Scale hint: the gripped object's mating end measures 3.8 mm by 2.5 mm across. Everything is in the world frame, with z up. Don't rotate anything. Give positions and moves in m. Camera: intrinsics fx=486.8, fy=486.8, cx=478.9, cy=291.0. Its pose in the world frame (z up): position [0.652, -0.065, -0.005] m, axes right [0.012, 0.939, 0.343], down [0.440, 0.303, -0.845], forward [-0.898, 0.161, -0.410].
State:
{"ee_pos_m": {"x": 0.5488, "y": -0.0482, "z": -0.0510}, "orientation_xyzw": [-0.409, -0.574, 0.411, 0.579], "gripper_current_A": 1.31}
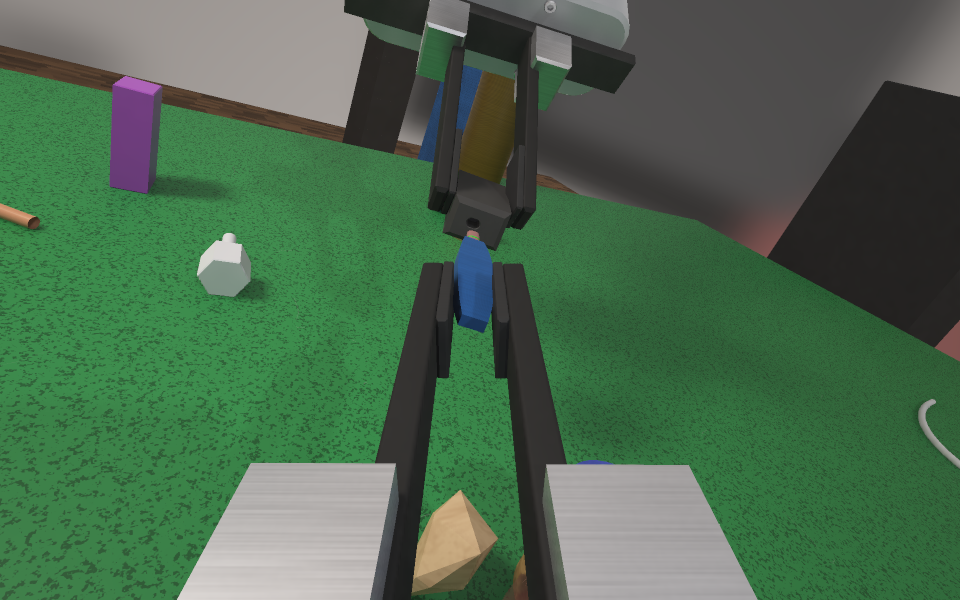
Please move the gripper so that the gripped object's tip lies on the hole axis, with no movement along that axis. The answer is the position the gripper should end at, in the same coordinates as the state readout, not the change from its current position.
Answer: {"x": 0.5488, "y": -0.0482, "z": -0.0510}
